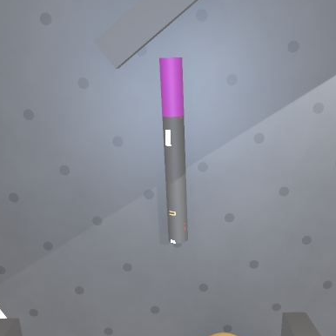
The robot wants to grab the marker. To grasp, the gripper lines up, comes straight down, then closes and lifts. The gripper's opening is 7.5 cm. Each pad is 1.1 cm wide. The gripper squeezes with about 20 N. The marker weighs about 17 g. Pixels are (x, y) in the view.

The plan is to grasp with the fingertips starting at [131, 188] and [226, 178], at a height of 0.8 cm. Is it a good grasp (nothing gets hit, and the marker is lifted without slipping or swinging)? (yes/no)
yes
